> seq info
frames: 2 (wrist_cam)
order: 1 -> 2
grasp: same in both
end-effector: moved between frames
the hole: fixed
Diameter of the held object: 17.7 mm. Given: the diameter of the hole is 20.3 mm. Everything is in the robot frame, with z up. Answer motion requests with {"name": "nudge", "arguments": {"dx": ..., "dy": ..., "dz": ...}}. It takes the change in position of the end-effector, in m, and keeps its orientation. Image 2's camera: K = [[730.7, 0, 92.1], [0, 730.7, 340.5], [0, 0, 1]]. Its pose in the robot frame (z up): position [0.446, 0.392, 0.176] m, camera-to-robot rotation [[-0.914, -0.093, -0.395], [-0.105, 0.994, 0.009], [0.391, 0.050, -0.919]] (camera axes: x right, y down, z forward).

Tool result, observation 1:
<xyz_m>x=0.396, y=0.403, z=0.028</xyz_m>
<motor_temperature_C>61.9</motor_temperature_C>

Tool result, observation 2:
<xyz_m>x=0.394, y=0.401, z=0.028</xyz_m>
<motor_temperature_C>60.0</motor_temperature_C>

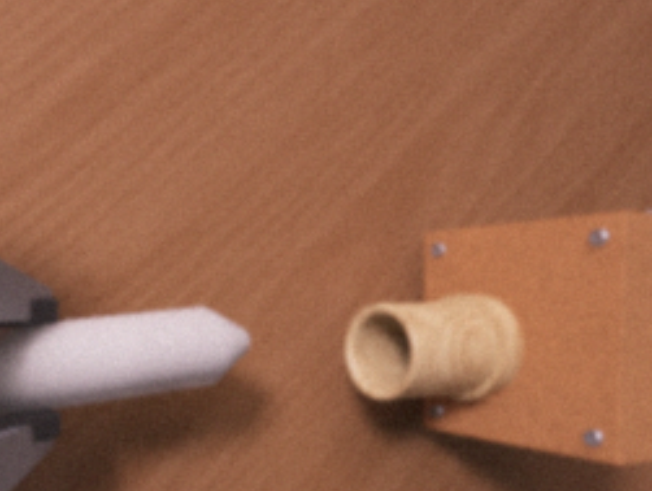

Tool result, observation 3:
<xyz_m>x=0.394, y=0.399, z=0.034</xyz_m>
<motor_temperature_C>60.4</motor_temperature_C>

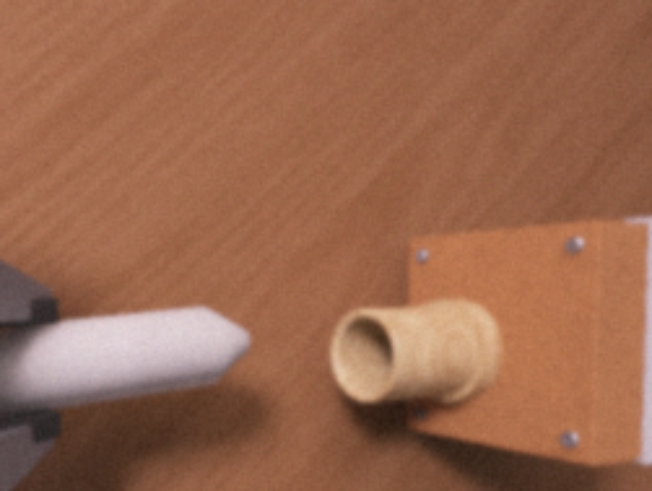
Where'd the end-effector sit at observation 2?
x=0.394, y=0.401, z=0.028
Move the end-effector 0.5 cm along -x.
{"name": "nudge", "arguments": {"dx": -0.005, "dy": 0.000, "dz": 0.000}}
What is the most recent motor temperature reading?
60.4 C
